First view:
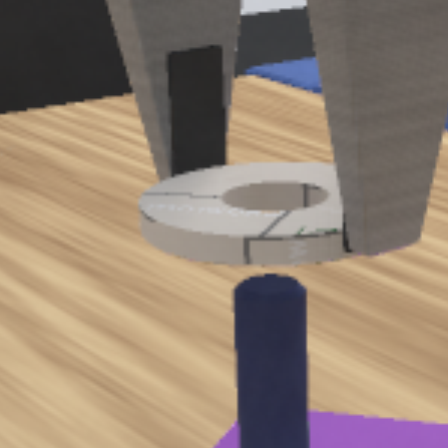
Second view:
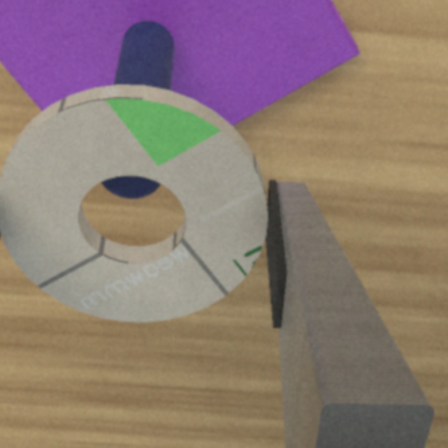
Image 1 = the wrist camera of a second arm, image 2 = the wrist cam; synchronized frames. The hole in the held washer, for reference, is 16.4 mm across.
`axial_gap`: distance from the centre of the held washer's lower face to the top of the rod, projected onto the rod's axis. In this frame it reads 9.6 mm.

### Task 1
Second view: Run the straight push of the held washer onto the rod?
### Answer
Yes. It's lined up and straight, so push it straight on.
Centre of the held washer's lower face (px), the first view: (275, 225)
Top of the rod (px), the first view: (269, 283)
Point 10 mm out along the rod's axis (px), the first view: (267, 221)
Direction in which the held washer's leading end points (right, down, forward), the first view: [0.01, 0.93, 0.36]
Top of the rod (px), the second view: (130, 174)
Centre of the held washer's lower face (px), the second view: (134, 204)
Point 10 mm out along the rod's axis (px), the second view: (125, 208)
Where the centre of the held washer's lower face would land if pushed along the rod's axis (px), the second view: (138, 171)
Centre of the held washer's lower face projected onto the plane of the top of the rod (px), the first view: (277, 284)
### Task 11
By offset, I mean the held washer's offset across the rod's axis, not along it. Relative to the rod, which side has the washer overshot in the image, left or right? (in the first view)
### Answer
Right
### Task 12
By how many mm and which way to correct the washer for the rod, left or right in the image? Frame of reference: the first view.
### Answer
1 mm left
